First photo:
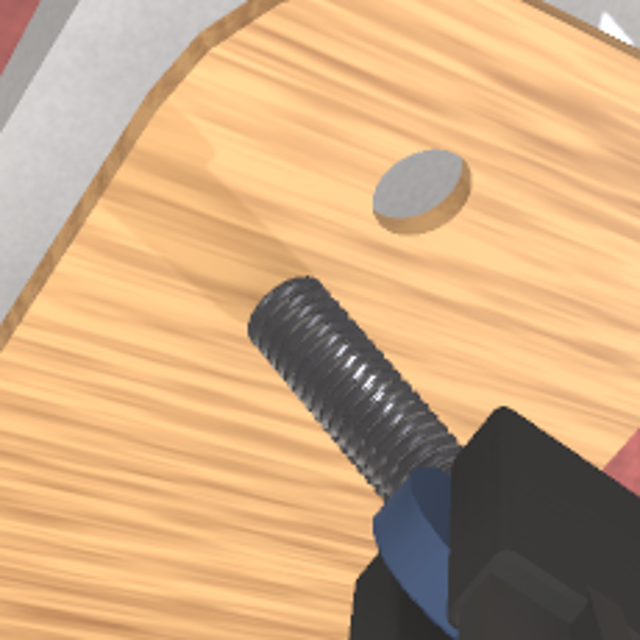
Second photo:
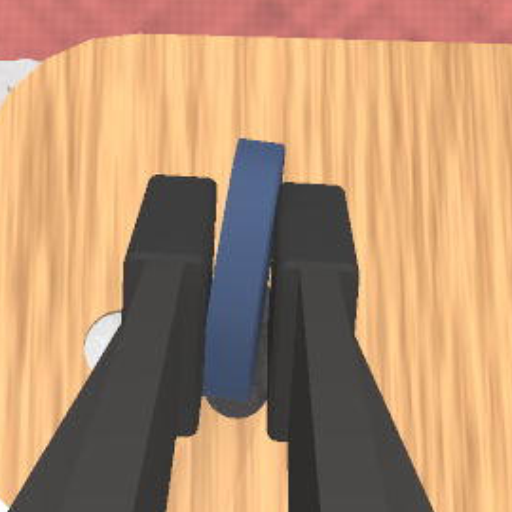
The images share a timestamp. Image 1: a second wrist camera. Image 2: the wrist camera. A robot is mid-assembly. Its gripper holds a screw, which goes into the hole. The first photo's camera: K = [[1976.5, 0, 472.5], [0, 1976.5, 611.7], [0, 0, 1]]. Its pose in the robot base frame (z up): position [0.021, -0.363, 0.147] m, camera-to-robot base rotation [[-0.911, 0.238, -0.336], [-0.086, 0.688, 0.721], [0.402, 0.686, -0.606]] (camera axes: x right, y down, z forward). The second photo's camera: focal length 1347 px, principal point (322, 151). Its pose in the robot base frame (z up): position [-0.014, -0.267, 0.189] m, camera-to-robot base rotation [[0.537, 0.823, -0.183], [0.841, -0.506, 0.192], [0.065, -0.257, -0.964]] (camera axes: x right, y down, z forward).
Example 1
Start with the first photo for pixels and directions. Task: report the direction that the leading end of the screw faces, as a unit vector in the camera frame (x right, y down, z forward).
[-0.59, -0.72, 0.37]
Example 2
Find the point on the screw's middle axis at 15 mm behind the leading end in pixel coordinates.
(386, 430)
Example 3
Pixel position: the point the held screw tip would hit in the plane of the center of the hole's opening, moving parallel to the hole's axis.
(279, 300)
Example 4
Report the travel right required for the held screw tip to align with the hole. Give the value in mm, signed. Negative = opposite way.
15
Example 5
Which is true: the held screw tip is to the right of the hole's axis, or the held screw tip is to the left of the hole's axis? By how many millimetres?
15 mm left
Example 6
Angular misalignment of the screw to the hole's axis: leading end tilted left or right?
left
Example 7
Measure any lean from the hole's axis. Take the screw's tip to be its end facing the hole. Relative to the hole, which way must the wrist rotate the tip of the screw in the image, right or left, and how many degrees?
Right, 13 degrees
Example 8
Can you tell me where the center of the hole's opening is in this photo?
(422, 193)
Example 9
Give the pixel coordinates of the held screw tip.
(284, 309)
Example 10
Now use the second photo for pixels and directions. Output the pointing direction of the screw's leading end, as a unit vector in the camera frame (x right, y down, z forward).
[-0.08, 0.54, 0.84]
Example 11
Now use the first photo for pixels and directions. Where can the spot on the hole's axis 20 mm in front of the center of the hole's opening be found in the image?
(510, 353)
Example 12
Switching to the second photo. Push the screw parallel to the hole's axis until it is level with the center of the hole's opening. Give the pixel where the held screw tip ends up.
(236, 390)
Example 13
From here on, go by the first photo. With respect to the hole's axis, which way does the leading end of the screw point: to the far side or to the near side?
near side
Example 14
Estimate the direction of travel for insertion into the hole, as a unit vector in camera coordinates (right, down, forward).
[-0.36, -0.74, 0.57]
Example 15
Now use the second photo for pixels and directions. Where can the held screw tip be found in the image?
(237, 389)
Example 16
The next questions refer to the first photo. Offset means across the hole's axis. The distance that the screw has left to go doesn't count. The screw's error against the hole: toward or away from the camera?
Away
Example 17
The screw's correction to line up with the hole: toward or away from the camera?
Toward
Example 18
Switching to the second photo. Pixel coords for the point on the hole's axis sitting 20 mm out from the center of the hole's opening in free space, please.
(121, 324)
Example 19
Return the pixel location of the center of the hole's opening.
(120, 346)
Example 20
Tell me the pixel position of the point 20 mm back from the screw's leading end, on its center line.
(241, 318)
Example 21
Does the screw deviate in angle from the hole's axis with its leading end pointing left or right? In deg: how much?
4 degrees right
